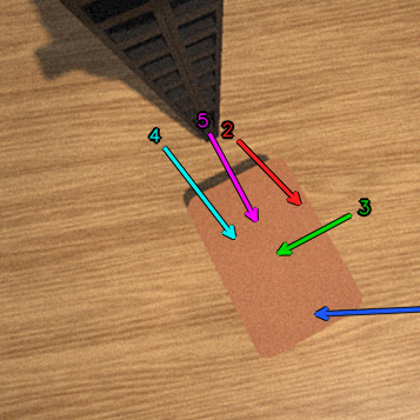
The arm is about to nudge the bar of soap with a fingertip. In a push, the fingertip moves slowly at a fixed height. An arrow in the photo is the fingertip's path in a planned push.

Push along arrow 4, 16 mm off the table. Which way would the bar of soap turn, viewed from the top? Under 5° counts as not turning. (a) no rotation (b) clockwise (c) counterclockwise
c
